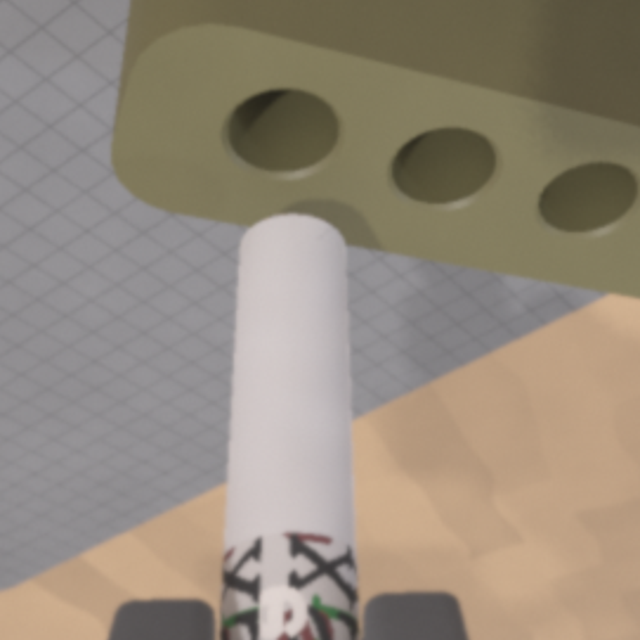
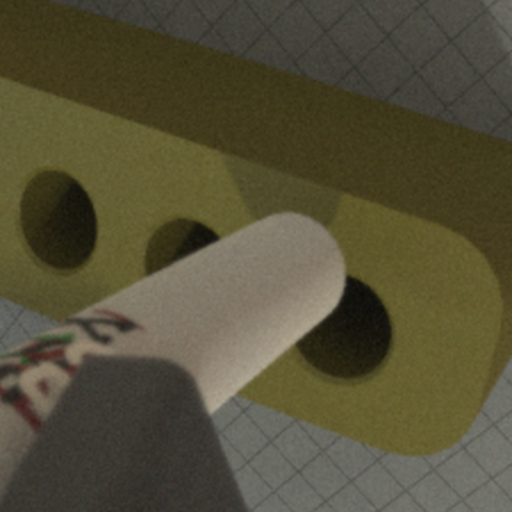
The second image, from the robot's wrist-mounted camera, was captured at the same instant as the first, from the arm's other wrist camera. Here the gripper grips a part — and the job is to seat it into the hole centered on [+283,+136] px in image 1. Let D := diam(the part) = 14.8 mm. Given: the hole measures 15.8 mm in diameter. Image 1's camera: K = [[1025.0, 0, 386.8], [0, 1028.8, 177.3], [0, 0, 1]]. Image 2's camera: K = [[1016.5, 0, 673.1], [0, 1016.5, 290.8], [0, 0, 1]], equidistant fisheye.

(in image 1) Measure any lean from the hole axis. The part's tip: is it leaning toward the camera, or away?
toward
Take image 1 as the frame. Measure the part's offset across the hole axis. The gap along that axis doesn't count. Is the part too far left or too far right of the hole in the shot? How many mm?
Right, 1 mm
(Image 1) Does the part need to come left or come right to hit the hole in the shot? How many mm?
Left, 1 mm
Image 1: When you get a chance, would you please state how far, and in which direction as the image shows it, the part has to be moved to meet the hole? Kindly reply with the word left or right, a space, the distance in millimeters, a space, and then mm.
left 1 mm
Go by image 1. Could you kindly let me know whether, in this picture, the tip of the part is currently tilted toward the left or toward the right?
The tip is tilted toward the right.
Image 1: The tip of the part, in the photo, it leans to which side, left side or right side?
right
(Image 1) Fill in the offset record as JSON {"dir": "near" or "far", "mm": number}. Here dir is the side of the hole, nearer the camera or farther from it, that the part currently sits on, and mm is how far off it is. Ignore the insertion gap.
{"dir": "far", "mm": 12}
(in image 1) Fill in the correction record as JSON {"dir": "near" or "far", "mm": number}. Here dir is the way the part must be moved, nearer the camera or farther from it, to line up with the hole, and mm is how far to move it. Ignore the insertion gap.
{"dir": "near", "mm": 12}
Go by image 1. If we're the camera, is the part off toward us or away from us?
away from us
